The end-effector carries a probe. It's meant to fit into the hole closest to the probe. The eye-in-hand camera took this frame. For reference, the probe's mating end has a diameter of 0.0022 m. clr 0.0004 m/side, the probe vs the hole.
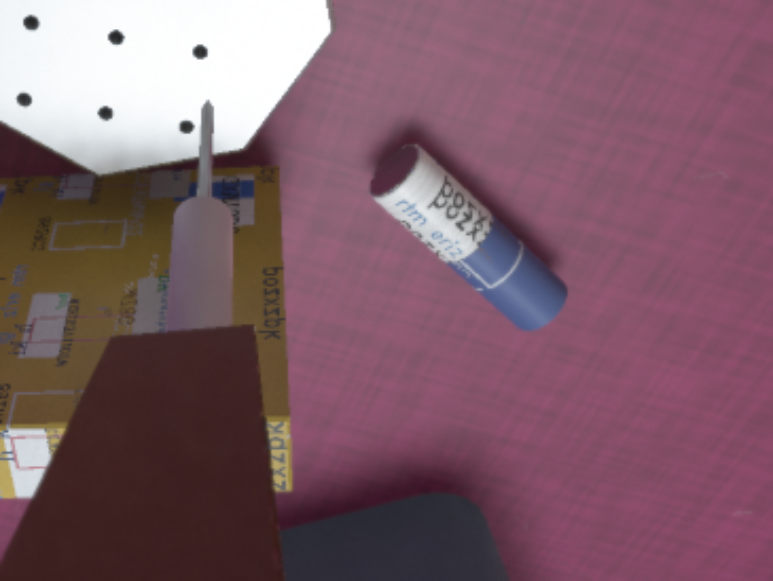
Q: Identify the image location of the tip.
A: (208, 99)
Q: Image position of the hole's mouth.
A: (200, 52)
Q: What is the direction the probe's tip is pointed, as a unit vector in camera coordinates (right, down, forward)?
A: [0.03, -0.63, 0.77]
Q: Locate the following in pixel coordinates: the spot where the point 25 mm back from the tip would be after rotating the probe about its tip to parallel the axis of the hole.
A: (203, 173)
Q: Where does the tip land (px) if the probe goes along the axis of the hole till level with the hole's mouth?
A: (210, 58)
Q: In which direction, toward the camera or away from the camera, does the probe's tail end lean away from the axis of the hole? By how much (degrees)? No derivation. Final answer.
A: 3 degrees away
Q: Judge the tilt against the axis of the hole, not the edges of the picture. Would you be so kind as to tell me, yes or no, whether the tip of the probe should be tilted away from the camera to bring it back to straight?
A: Yes
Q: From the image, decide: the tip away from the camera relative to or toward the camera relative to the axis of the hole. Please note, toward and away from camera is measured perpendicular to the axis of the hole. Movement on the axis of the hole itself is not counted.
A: away
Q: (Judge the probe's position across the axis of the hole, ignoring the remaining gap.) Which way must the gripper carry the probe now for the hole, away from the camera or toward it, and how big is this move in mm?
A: Toward the camera, 1.1 mm.
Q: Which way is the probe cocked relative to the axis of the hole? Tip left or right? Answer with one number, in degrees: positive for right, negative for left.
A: 0
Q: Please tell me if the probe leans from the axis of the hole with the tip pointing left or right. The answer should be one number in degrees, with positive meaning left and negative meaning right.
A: 0
